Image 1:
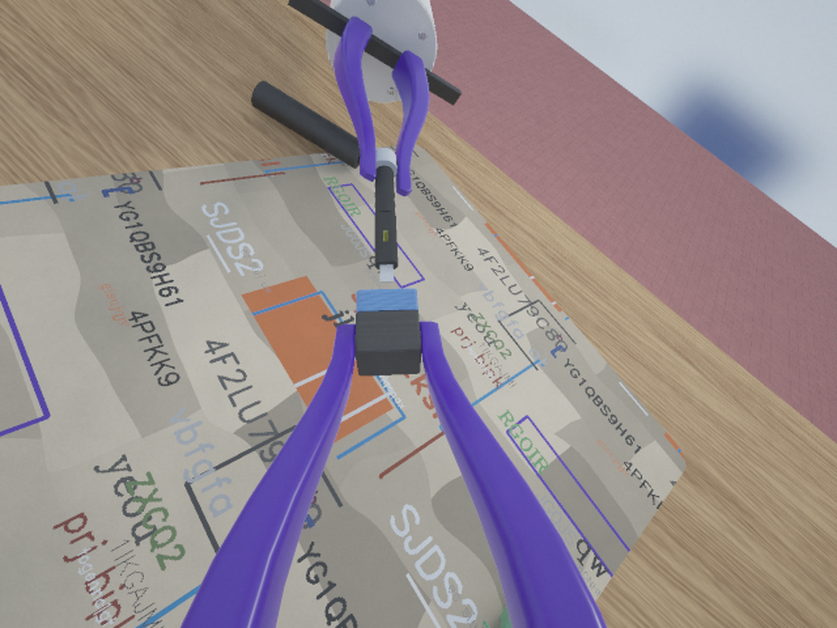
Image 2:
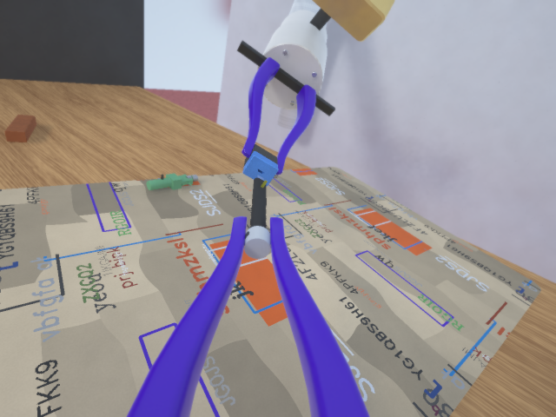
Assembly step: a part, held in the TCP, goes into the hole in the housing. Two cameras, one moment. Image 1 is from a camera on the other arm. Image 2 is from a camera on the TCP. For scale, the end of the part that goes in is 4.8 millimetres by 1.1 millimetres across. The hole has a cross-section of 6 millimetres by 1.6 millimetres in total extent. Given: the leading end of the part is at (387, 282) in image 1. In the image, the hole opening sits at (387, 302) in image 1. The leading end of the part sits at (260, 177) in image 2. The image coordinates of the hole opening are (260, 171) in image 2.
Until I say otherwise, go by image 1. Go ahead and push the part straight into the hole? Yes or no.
Yes. It's lined up and straight, so guide it straight in.
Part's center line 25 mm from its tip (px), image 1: (385, 233)
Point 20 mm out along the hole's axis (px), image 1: (386, 259)
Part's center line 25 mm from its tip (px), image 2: (259, 195)
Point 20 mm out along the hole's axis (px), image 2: (260, 184)
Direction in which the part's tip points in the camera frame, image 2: [-0.04, -0.51, 0.86]
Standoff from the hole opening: 9.2 mm
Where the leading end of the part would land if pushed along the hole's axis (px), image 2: (260, 171)
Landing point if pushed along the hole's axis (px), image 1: (387, 302)
